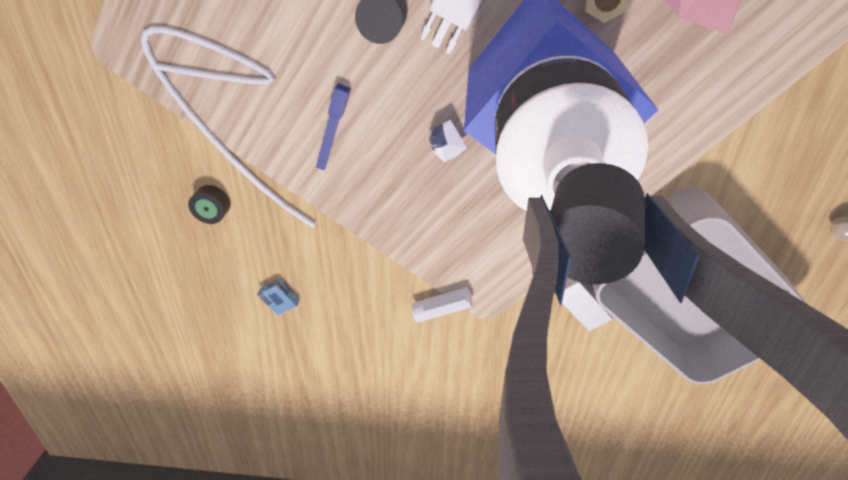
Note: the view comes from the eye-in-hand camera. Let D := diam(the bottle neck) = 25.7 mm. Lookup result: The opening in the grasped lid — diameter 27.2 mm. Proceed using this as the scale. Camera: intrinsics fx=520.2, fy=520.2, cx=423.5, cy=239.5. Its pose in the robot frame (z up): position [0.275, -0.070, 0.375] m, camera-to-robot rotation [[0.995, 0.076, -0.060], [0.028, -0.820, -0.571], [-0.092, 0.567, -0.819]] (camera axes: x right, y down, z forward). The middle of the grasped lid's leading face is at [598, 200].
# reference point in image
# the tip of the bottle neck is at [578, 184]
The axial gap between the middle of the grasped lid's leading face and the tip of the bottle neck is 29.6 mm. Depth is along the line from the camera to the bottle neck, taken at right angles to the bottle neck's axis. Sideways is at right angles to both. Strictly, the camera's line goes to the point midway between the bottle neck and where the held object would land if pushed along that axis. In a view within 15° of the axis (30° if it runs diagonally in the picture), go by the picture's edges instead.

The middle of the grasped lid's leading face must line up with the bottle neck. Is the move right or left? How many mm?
Left, 4.9 mm

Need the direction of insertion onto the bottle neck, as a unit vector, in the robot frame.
[0.00, 0.00, -1.00]

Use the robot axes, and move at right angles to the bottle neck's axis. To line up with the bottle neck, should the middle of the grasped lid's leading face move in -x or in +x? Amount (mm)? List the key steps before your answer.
Move right ≈ -4.9 mm, along [0.89, 0.45, 0.00]
Move away from the camera ≈ 8.2 mm, along [0.45, -0.89, 0.00]
x: -4.9 × 0.89 + 8.2 × 0.45 = -0.7 mm
Answer: -x, 0.7 mm

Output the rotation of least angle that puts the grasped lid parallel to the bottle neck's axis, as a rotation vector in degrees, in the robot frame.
[-3, 14, 0]

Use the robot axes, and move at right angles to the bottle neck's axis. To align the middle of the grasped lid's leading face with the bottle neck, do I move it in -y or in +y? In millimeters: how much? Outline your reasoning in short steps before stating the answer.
Move right ≈ -4.9 mm, along [0.89, 0.45, 0.00]
Move away from the camera ≈ 8.2 mm, along [0.45, -0.89, 0.00]
y: -4.9 × 0.45 + 8.2 × -0.89 = -9.5 mm
Answer: -y, 9.5 mm

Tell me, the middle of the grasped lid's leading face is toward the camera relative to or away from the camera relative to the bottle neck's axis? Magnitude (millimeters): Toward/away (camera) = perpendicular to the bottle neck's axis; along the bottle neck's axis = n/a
Toward, 8.2 mm

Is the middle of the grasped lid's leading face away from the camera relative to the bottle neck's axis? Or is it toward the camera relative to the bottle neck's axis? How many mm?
Toward, 8.2 mm

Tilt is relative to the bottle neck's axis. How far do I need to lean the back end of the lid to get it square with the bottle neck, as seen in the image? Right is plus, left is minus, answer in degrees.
14°
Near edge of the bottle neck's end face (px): [569, 159]
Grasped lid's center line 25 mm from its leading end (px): [592, 241]
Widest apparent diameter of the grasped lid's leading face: 90 px
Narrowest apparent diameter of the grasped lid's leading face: 74 px
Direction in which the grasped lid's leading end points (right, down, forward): [0.33, -0.57, 0.75]
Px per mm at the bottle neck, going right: 2.5
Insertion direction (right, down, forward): [0.09, -0.57, 0.82]
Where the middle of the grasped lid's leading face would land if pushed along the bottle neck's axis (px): [584, 163]
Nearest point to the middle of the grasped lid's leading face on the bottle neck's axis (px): [590, 223]
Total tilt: 14°
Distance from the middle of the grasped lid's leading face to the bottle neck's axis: 9.5 mm
